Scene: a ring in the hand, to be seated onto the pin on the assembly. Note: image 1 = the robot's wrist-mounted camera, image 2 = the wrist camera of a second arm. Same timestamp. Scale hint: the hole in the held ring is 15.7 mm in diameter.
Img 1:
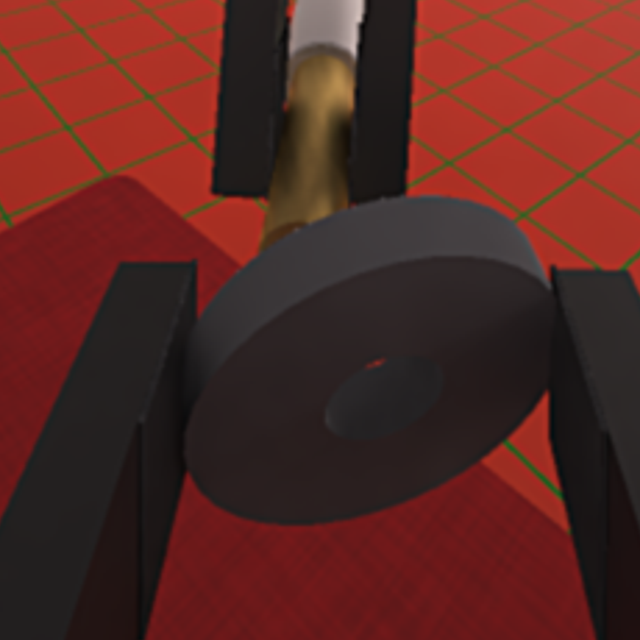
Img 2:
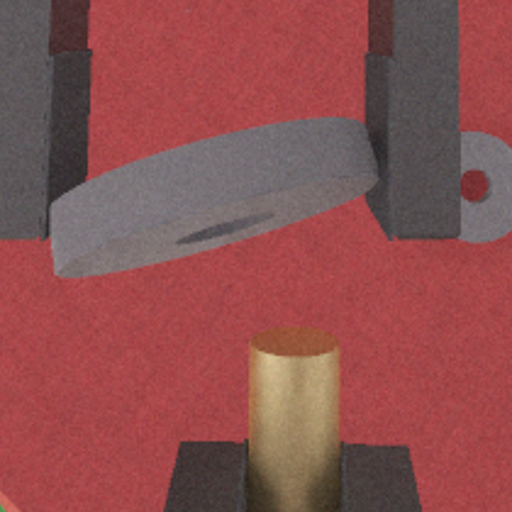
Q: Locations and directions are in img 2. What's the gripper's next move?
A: Tilt the ring's tail end 16° right and 16° to the near side, pivoting on its leading end. Shift the ring 11 mm right and 4 mm to the far side. Then push it straight on.
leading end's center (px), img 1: [368, 330]
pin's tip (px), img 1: [300, 262]
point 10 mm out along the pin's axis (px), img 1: [293, 314]
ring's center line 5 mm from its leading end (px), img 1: [378, 370]
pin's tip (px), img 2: [295, 341]
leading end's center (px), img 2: [225, 228]
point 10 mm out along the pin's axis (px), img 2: [296, 271]
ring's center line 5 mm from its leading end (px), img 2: [218, 195]
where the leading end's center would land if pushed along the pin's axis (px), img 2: [222, 351]
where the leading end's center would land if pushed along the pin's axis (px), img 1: [370, 238]
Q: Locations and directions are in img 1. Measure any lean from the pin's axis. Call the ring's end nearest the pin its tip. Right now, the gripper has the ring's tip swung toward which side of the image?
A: Left
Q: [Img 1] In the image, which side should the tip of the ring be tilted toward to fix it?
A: Right
